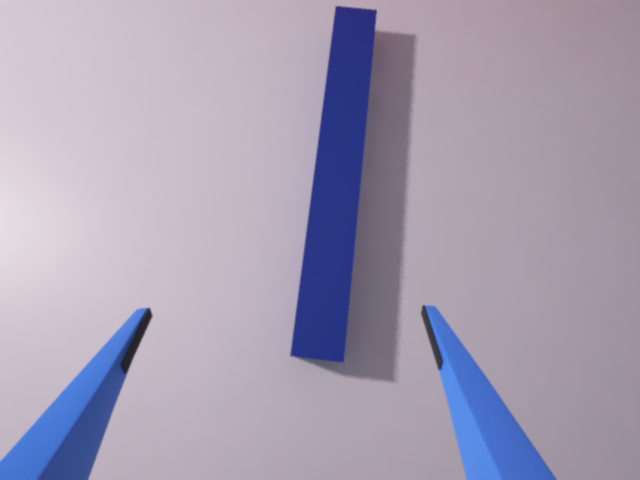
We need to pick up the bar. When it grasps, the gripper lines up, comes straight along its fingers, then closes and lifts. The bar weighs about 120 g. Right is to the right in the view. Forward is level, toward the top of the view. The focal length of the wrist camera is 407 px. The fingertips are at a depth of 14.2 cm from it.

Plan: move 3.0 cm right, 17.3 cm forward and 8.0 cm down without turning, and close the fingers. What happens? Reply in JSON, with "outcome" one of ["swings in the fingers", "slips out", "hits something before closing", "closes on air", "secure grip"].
{"outcome": "secure grip"}

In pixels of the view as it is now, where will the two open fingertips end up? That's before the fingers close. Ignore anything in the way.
(274, 57) and (418, 56)

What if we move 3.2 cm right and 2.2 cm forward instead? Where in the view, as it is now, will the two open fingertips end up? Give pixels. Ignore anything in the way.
(246, 250) and (504, 248)

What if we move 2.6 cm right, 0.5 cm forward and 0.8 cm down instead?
(232, 299) and (484, 297)
